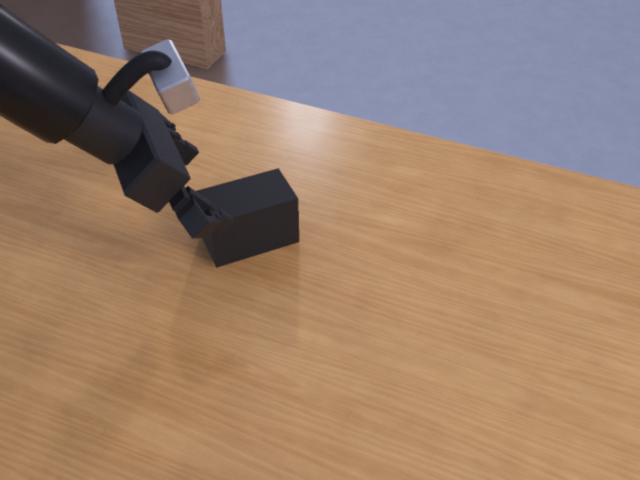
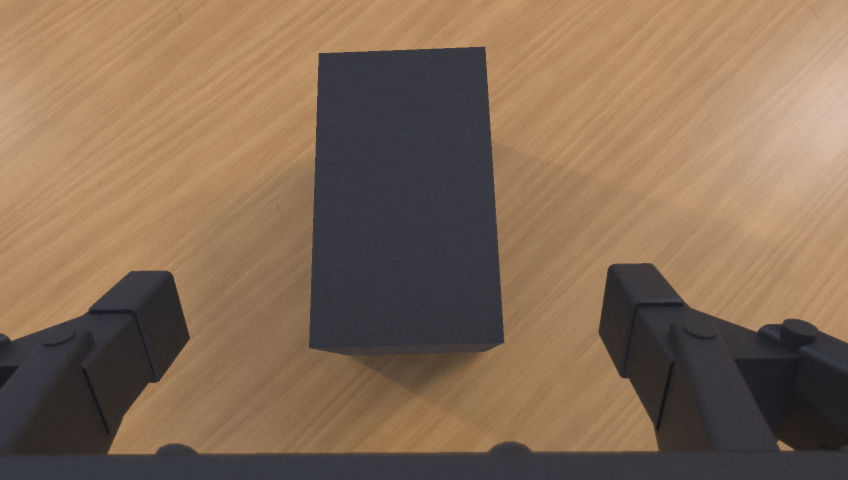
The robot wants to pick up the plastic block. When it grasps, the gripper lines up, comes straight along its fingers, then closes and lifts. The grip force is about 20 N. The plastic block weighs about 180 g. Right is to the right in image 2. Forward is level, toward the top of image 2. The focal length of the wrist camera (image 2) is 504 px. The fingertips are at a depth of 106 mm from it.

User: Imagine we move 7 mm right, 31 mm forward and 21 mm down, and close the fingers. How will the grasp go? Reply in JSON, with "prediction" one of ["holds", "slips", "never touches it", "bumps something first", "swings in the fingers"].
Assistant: {"prediction": "holds"}
